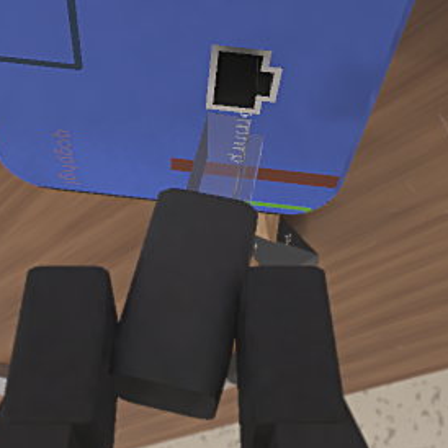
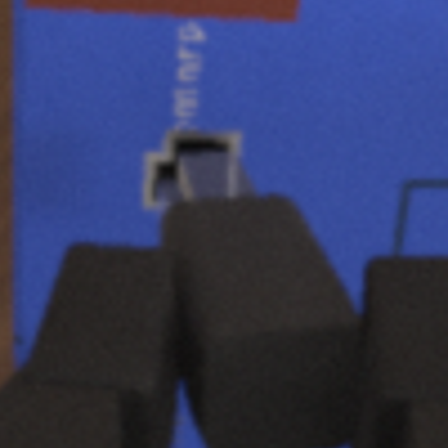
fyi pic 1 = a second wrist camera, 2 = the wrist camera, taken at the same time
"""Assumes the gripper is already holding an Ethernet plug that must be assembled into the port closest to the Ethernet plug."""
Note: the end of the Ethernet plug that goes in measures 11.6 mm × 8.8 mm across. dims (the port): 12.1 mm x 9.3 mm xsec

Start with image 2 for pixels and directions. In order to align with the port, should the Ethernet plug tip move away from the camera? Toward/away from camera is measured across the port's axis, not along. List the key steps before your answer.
Image 2: tip at (206, 198), port at (199, 183)
Image 1: tip at (228, 137), port at (237, 81)
Let g be the gap along the axis, d the offset away from image 2's camera, and s the offset to the right in image 2
s ≈ 0.8 mm
In image 2 it looks 1.9 mm out along the axis: 0.45 g + 0.89 d - 0.01 s = 1.9
In image 1 it looks 8.9 mm out along the axis: 0.69 g - 0.72 d + 0.05 s = 8.9
Solving: g = 9.9 mm, d = -2.8 mm
So: yes

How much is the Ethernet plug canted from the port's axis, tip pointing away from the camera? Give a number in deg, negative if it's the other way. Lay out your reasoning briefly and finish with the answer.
Tip at (206, 198)
30 mm back along its center line: (257, 327)
If it were straight, that would be at (215, 348)
The difference has a component of 16.4 px towards the camera
At about 8.89 px/mm, that's 16.4 / 8.89 = 1.8 mm
Its back end leans asin(1.8 / 30) = 3° that way, so its tip points away from the camera
So: 3

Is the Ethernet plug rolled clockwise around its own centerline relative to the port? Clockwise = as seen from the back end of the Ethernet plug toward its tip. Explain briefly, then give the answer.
Across its tip, its midline runs from (168, 200) to (244, 196)
Matched to the port, that would run from (168, 199) to (244, 198)
So it's rolled about 3° counterclockwise
So: no

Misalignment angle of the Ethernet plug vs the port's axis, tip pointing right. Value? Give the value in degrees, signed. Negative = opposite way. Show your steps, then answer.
Tip at (206, 198)
30 mm back along its center line: (257, 327)
If it were straight, that would be at (215, 348)
The difference has a component of 43.3 px right
At about 11.09 px/mm, that's 43.3 / 11.09 = 3.9 mm
Its back end leans asin(3.9 / 30) = 7° that way, so its tip points left
So: -7
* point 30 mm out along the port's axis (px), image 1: (223, 235)
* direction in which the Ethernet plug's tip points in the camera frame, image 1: [0.23, -0.82, 0.52]
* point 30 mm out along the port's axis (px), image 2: (205, 315)
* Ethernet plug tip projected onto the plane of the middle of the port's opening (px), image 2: (204, 162)
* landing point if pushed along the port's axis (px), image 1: (232, 93)
